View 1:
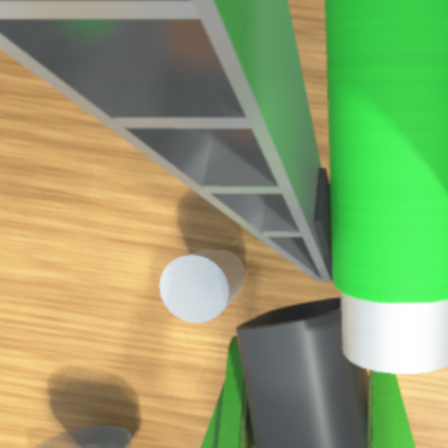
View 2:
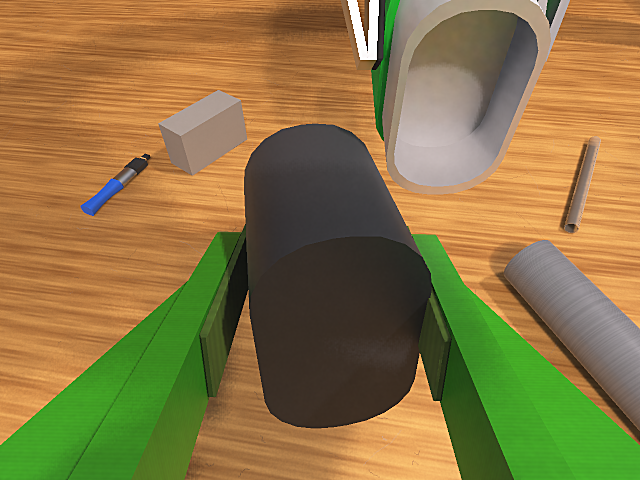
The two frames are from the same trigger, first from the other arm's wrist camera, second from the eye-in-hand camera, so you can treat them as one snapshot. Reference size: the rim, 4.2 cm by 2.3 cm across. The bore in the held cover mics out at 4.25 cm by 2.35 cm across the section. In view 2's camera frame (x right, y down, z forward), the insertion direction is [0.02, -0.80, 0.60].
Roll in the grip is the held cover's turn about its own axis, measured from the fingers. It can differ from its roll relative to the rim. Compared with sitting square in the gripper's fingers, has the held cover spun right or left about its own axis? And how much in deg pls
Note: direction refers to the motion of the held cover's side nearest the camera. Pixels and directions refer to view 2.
Left, 1°
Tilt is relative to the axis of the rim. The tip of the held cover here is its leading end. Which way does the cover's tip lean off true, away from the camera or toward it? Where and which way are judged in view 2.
Away
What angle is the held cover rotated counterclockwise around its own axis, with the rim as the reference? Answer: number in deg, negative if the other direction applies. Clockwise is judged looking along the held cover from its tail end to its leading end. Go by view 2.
0
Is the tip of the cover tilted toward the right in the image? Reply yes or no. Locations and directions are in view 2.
no
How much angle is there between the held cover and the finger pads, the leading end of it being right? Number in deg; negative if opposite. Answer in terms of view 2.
-10
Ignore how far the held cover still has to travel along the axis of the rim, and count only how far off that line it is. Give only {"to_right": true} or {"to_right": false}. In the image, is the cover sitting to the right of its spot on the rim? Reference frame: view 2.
{"to_right": false}
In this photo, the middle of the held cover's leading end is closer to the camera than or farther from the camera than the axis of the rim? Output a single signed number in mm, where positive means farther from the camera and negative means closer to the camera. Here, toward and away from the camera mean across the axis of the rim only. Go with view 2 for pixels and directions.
+18.9
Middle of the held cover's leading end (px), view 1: (301, 310)
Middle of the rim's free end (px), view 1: (402, 324)
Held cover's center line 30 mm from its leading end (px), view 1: (320, 423)
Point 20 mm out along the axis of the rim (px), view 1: (402, 407)
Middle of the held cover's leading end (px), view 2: (311, 222)
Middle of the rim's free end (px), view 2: (457, 114)
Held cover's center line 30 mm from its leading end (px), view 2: (337, 332)
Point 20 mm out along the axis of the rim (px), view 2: (479, 197)
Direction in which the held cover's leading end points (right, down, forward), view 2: [-0.15, -0.62, 0.77]
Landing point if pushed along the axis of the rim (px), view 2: (312, 200)
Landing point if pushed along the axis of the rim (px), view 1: (300, 286)
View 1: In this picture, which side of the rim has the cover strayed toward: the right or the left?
It has strayed toward the left.
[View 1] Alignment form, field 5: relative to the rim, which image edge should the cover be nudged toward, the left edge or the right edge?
Right edge
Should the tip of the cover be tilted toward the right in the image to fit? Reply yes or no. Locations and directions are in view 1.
yes
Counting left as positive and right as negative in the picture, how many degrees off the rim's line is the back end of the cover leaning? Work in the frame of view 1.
-8°
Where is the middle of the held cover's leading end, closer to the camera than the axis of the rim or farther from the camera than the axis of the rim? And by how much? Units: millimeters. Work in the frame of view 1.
Farther, 26.3 mm
